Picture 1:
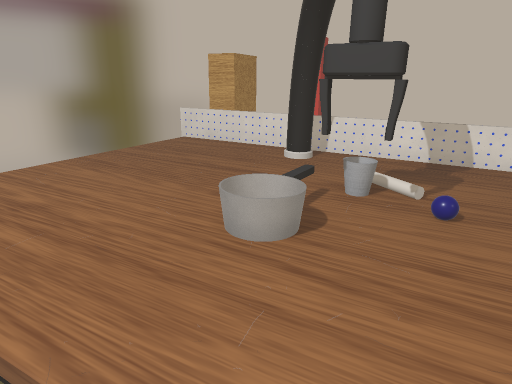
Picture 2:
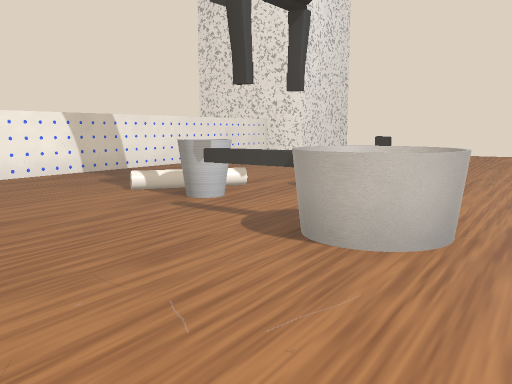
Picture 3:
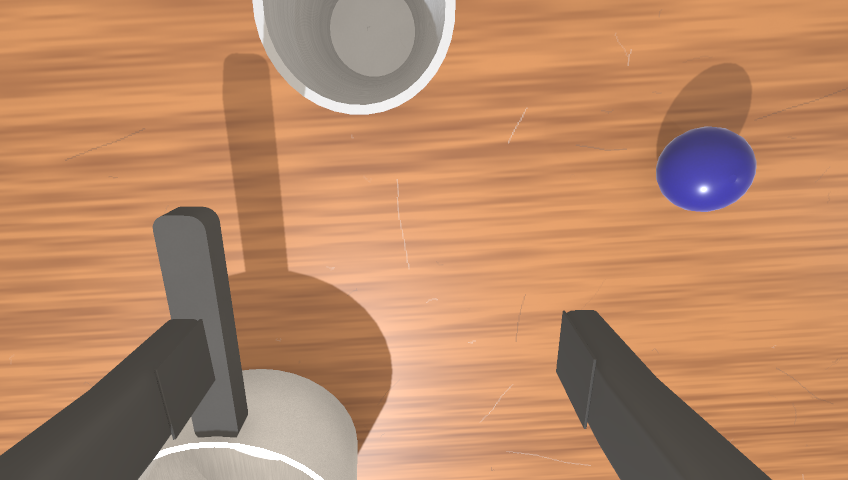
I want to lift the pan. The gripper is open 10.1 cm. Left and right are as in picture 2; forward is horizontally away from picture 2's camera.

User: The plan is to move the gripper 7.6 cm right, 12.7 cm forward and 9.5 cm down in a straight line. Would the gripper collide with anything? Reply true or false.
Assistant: false
